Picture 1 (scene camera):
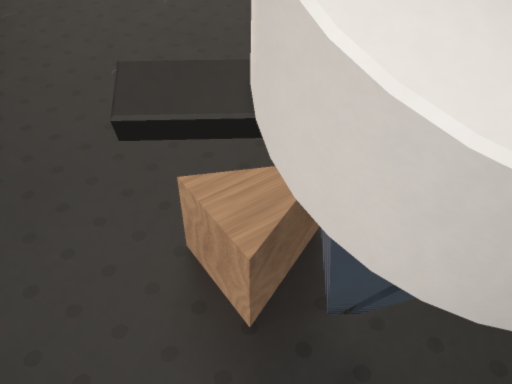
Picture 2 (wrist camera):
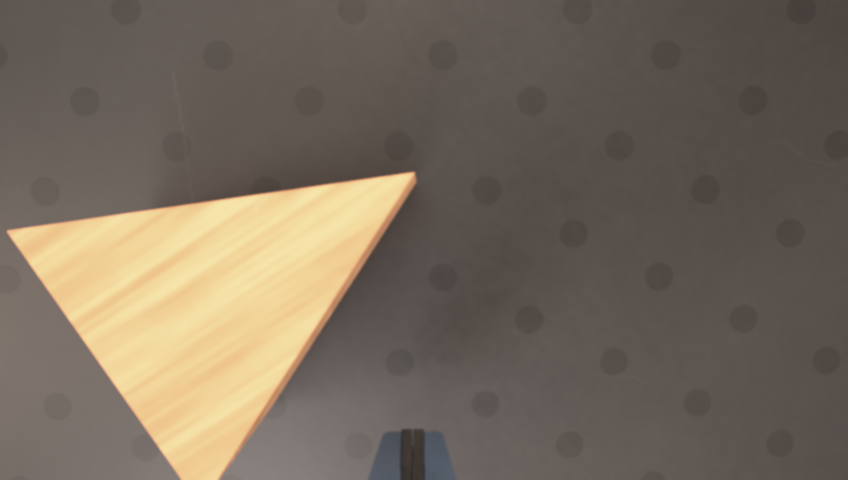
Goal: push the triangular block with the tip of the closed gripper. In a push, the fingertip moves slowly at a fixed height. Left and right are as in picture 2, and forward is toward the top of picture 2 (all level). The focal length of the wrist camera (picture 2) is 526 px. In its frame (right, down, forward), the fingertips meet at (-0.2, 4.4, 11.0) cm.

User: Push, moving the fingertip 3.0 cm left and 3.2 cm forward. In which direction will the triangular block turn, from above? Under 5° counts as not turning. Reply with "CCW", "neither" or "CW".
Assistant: neither

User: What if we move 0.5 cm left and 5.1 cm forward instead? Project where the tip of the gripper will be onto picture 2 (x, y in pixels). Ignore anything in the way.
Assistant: (387, 203)

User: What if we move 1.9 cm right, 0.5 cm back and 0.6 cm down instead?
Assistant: (499, 455)

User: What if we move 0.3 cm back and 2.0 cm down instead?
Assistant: (414, 422)

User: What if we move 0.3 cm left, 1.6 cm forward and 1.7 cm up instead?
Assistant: (394, 407)
